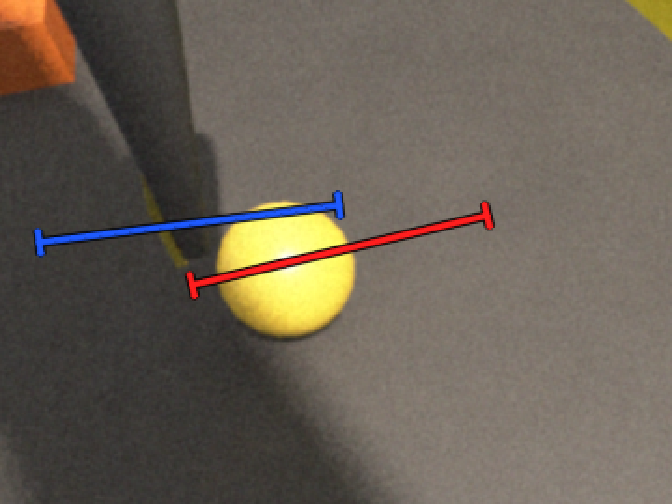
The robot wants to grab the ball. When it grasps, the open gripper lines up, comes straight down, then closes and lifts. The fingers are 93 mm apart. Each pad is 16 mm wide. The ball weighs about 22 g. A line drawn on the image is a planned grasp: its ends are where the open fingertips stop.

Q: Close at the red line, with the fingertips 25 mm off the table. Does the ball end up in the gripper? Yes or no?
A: Yes
